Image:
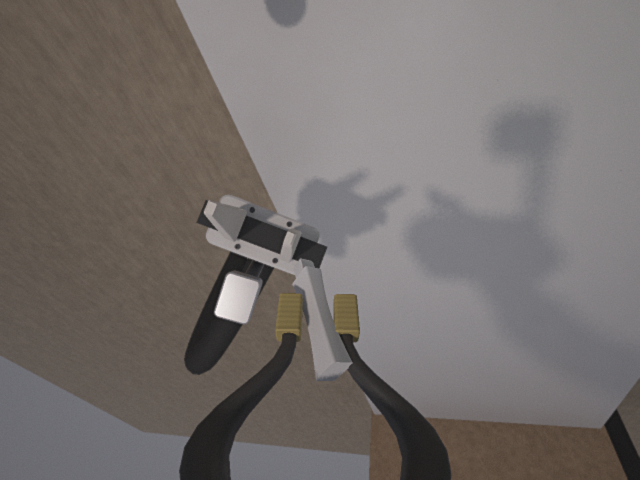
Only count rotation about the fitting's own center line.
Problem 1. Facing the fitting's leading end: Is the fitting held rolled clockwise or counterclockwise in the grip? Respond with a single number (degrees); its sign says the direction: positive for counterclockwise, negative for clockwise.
30
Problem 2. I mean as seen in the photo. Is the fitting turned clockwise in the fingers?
Yes
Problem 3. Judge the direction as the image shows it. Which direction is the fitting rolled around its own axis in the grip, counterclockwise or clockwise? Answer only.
Clockwise
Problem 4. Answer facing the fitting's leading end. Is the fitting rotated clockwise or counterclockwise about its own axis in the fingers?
Counterclockwise
